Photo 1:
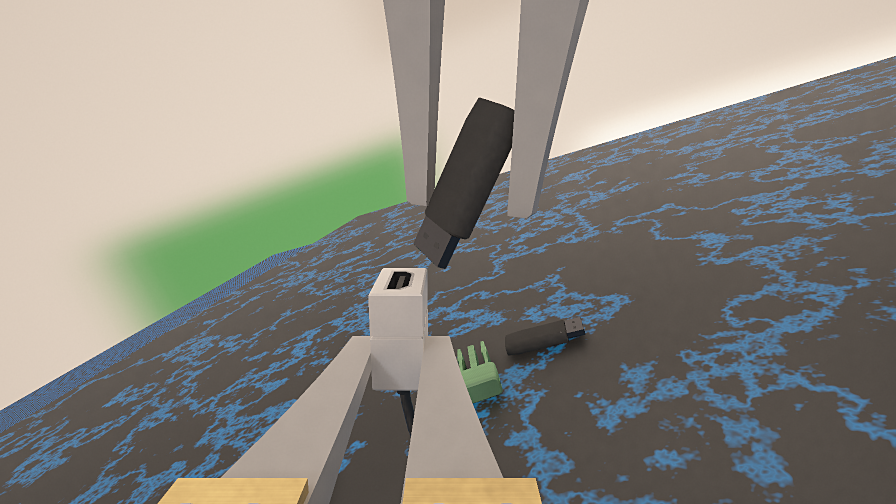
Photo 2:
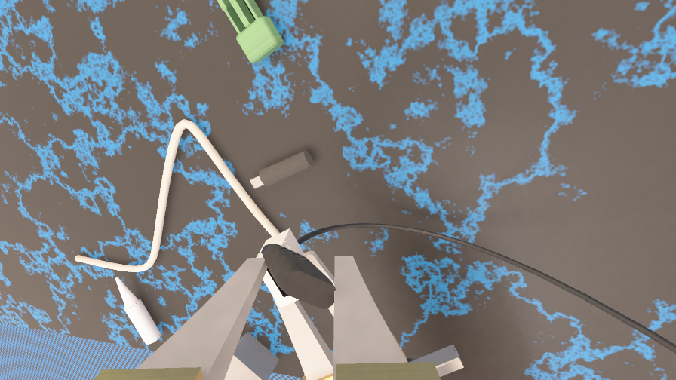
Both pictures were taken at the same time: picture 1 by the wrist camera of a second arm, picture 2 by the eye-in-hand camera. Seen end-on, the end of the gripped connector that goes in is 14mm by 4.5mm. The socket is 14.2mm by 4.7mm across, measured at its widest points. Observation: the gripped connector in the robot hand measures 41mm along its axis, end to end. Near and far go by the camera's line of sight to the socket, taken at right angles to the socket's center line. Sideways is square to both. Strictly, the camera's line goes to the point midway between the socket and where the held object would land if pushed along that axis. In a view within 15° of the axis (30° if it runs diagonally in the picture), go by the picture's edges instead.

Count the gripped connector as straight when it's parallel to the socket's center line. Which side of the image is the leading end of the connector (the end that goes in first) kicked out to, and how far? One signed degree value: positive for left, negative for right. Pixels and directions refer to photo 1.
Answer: 24°
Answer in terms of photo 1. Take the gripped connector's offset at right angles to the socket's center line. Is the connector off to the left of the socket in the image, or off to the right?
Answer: It's off to the right.
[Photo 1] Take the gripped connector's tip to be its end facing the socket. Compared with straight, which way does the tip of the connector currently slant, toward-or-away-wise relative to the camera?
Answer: Away from the camera
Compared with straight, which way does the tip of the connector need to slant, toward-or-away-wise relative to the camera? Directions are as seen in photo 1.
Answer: Toward the camera
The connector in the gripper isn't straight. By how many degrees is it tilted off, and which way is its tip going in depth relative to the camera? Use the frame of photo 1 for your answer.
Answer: 2°, tip away from the camera
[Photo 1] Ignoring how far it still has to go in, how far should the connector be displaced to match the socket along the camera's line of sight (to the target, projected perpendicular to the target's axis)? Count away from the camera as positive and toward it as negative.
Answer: -9.6 mm
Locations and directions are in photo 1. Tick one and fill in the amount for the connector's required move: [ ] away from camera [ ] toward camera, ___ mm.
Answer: Toward camera, 9.6 mm
